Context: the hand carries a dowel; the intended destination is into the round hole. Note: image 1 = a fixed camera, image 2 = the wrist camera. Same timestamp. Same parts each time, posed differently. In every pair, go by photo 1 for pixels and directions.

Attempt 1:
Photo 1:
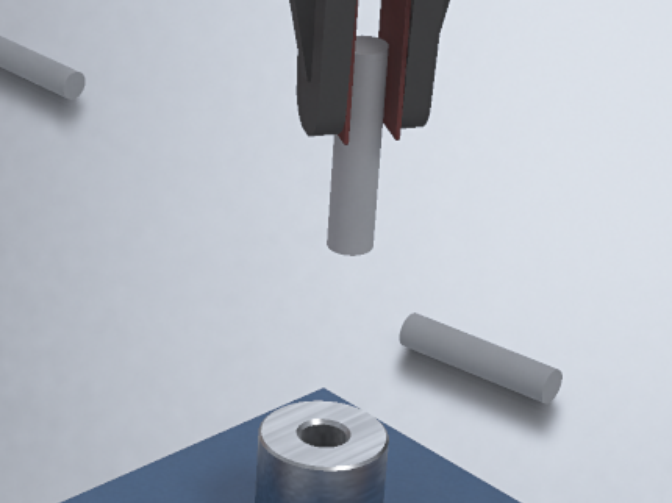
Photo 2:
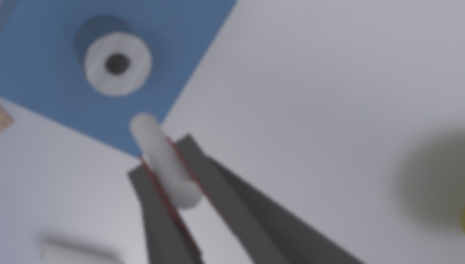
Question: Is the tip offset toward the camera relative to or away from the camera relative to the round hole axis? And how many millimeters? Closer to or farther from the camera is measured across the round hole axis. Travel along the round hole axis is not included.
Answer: away, 3.2 mm
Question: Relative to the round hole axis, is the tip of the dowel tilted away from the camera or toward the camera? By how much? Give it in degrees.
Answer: 0.0°
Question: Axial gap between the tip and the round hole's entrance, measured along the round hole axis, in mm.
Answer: 29.2 mm

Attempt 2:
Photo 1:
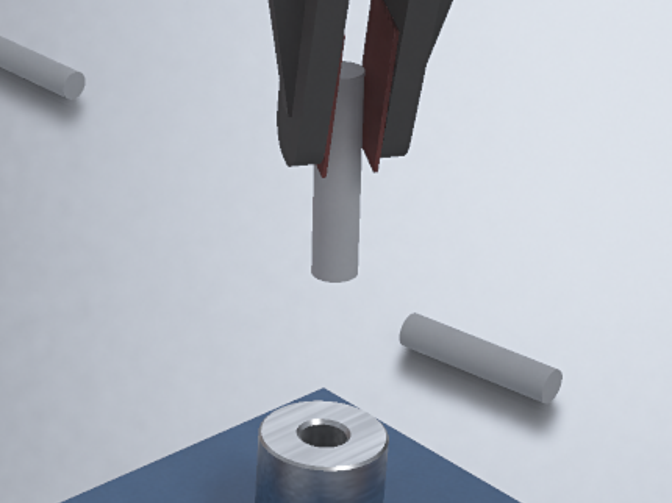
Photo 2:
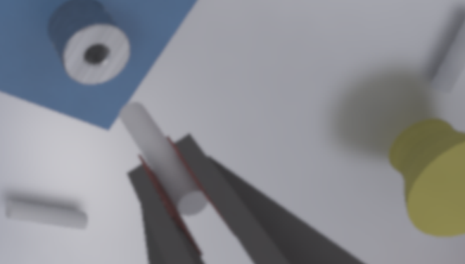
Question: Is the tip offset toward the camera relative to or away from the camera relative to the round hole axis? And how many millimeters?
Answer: 0.0 mm
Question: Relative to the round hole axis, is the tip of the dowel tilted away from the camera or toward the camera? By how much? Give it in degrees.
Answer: toward, 1.8°
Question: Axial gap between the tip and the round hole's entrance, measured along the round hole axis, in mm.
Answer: 26.5 mm

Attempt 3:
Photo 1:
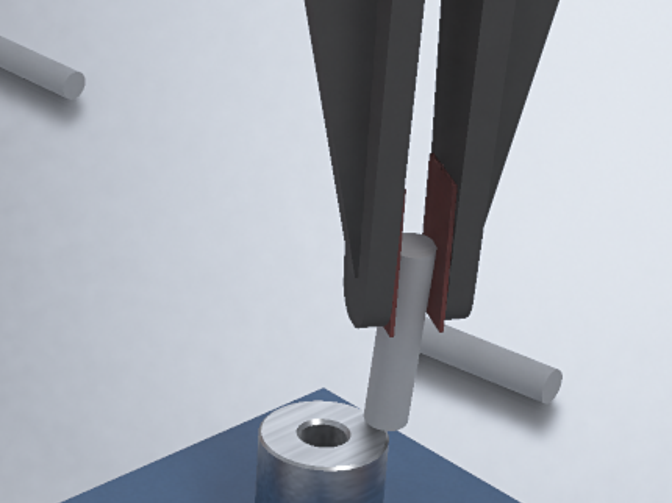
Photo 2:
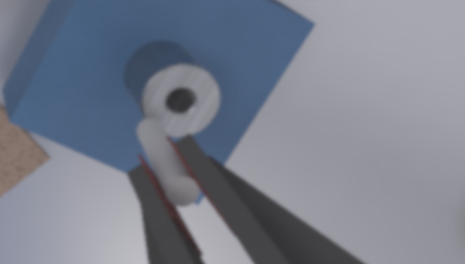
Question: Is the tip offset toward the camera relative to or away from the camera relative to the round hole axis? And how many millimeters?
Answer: away, 4.8 mm
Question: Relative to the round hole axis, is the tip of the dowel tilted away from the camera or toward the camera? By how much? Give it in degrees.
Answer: away, 5.5°
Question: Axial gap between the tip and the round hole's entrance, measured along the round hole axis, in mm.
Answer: 0.5 mm

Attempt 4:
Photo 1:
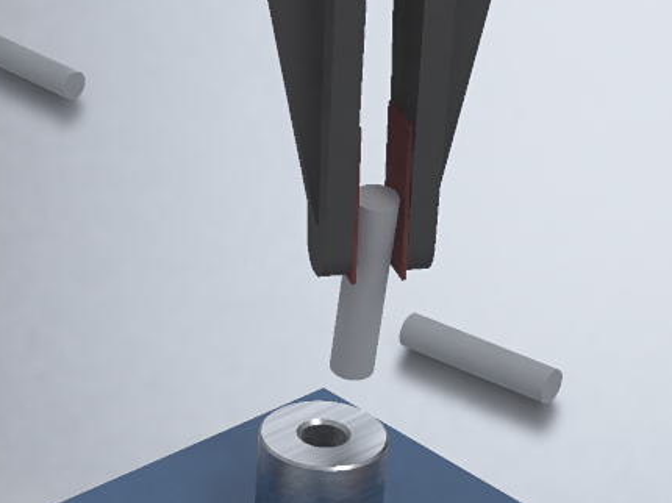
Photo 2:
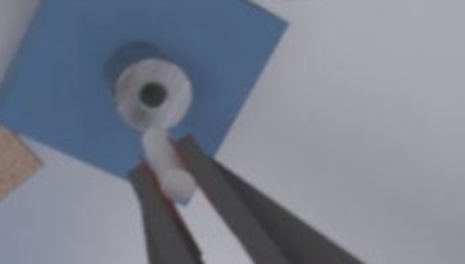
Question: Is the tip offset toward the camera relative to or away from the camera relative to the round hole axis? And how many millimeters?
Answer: away, 7.9 mm
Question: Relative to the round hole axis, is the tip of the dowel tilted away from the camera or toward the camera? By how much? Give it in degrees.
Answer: away, 8.1°
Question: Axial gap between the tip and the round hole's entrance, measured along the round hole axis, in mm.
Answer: 6.8 mm
